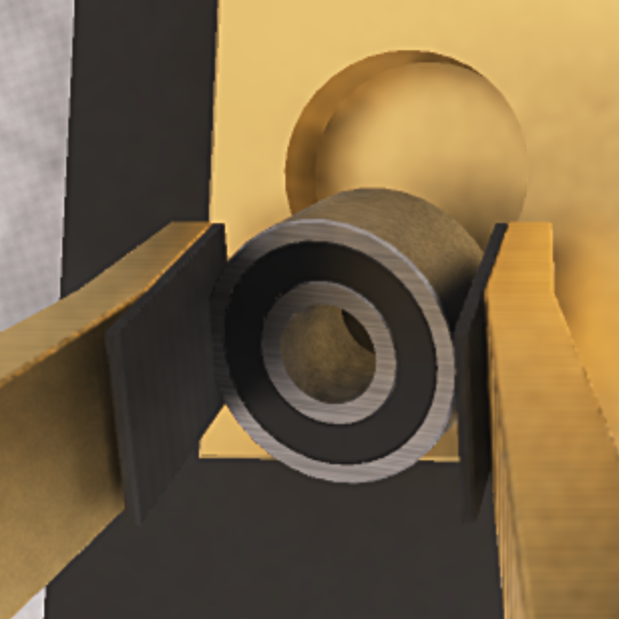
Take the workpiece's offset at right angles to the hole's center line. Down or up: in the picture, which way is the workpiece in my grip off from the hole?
down

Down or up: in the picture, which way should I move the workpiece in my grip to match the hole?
up

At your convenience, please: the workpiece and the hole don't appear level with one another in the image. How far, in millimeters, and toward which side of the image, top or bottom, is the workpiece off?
Toward the bottom, 17.0 mm

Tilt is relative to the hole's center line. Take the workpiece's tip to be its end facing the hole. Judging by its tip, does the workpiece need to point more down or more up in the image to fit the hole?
down

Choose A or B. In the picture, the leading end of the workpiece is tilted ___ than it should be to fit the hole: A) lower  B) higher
B

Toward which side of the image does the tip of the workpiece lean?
Right

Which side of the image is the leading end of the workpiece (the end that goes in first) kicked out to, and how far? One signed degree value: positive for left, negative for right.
-14°

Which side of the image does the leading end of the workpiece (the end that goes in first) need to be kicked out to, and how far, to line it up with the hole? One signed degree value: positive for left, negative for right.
14°
